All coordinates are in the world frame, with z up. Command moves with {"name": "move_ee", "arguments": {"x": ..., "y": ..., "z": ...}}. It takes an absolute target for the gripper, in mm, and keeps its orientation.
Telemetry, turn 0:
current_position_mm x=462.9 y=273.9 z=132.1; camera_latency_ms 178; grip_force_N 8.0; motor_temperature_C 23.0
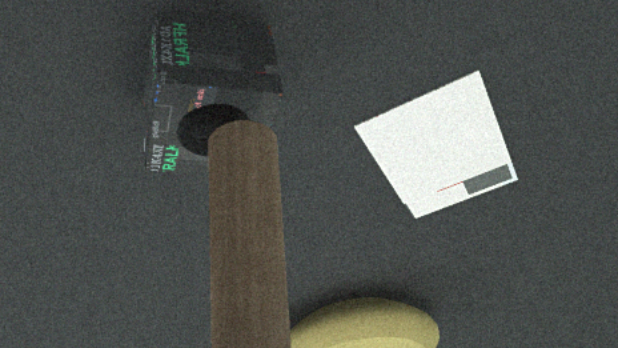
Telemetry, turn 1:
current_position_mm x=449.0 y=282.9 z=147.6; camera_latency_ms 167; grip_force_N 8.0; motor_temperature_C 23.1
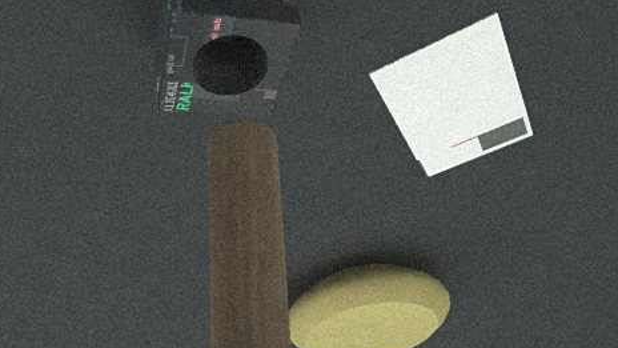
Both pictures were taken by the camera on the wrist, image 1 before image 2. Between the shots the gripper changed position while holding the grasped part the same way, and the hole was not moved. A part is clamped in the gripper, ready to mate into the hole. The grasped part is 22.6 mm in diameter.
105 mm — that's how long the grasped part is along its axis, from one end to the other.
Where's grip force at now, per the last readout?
8.0 N
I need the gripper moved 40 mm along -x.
{"name": "move_ee", "arguments": {"x": 409.0, "y": 282.9, "z": 147.6}}
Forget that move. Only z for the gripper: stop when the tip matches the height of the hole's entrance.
{"name": "move_ee", "arguments": {"x": 449.0, "y": 282.9, "z": 117.4}}
